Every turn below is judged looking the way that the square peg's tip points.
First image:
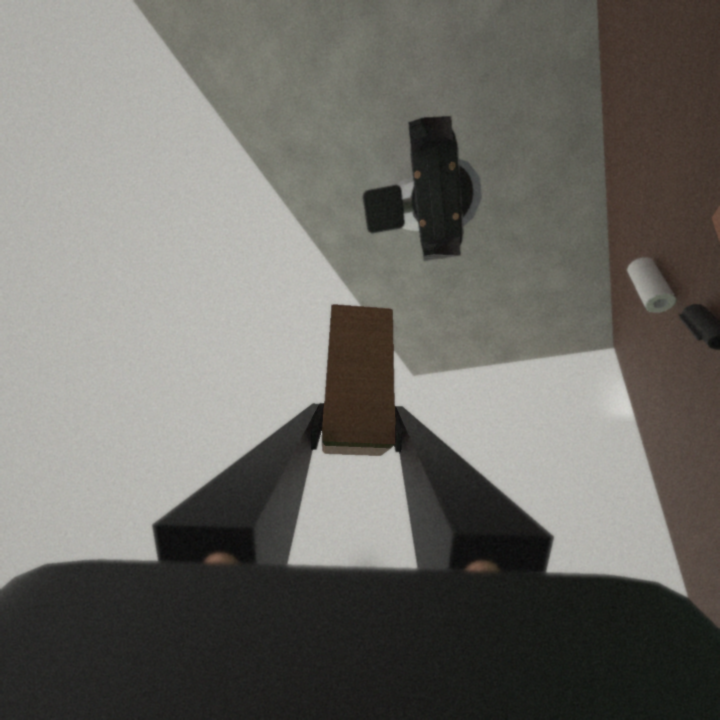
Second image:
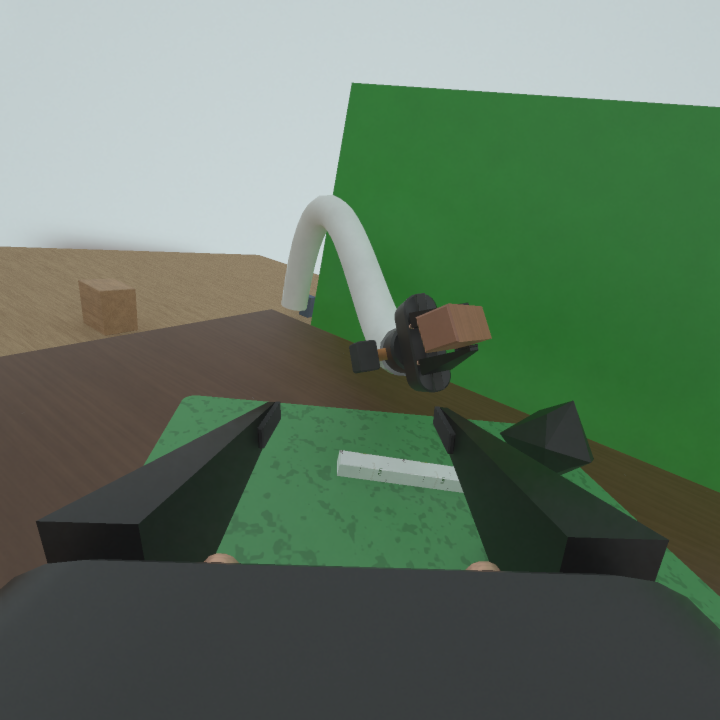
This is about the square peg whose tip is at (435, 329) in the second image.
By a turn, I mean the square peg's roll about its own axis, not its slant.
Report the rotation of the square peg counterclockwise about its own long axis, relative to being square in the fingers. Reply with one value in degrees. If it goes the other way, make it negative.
-5
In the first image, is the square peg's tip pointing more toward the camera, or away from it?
Away
